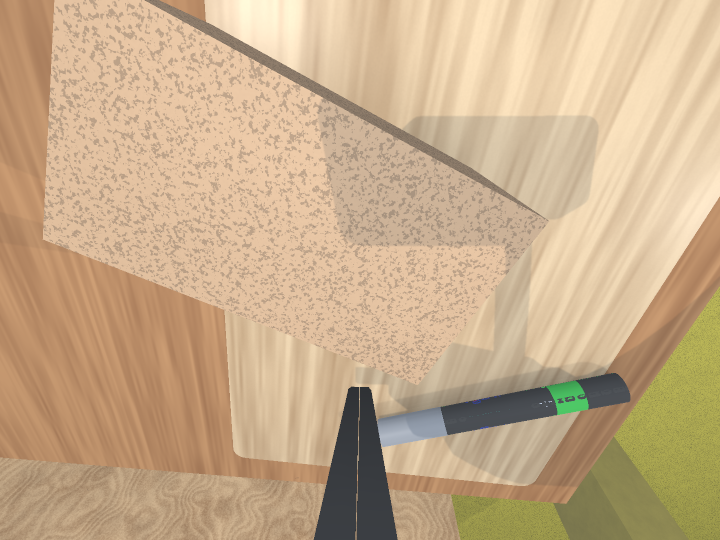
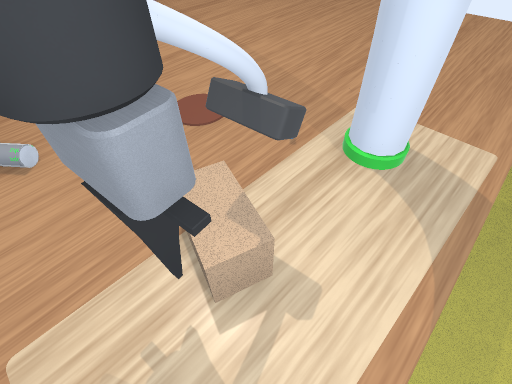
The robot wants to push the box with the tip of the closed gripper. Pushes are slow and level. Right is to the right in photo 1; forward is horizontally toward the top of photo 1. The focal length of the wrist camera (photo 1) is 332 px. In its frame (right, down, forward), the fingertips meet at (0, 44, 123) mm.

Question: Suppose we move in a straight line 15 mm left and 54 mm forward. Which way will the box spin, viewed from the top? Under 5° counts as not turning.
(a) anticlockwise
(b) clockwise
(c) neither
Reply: a
